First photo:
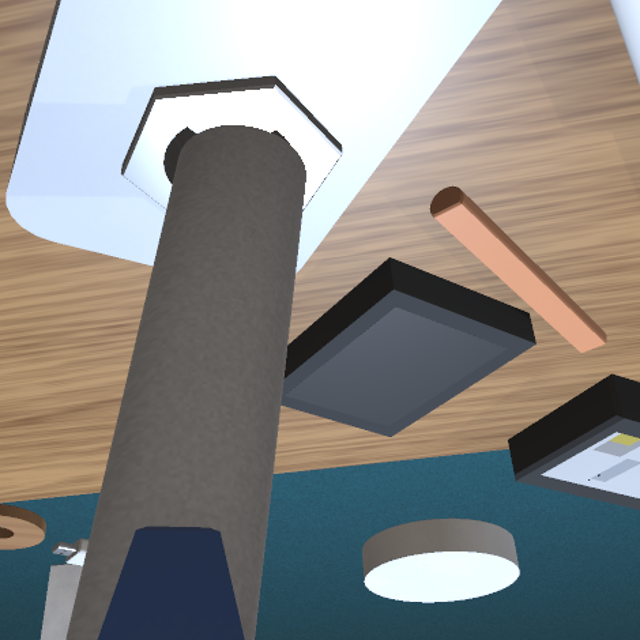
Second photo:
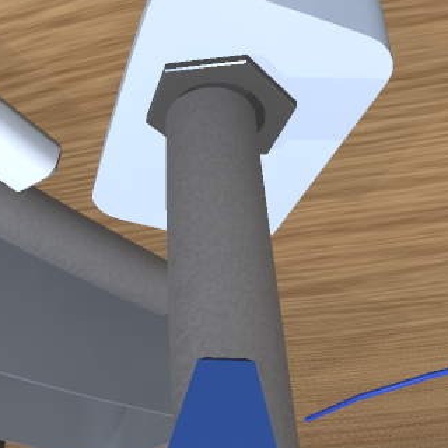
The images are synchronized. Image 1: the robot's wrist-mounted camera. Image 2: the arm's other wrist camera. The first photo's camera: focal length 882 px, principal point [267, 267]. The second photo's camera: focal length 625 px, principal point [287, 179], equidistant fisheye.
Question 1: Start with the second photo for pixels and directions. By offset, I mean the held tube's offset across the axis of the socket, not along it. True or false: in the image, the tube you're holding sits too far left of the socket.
True
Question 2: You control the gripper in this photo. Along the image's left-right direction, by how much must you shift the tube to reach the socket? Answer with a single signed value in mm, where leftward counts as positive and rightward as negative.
-2 mm
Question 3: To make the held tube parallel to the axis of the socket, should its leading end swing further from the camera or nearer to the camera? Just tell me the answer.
nearer
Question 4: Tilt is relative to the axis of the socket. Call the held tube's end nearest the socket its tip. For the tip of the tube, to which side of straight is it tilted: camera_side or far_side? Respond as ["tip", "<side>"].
["tip", "far_side"]
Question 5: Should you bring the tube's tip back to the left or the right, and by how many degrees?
The right, 7°
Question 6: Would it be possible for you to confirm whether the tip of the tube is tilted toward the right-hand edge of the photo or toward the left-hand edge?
It is tilted toward the left-hand edge.
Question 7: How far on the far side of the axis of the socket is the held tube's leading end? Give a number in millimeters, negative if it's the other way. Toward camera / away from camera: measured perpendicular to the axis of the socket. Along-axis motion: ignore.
0
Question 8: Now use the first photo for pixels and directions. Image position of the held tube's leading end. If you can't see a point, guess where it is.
[242, 171]
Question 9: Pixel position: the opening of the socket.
[230, 166]
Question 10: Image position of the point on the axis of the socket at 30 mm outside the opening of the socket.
[226, 318]
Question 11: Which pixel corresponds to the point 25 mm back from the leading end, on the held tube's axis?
[220, 297]
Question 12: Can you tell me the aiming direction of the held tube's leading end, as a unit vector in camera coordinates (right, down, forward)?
[0.11, -0.80, 0.60]
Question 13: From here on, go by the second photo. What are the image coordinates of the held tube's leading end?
[210, 120]
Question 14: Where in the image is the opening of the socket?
[219, 115]
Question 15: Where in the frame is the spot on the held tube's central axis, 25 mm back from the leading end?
[216, 206]
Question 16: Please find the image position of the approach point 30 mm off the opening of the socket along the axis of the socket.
[210, 222]
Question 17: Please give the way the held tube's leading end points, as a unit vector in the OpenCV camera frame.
[-0.12, -0.78, 0.62]
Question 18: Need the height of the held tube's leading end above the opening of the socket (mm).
1
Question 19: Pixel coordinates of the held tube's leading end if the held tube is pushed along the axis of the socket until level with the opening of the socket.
[211, 115]
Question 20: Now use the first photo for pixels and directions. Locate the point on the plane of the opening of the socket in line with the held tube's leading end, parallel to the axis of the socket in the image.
[242, 165]
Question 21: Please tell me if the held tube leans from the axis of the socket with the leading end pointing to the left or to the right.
right
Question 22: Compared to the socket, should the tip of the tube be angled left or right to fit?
Left.
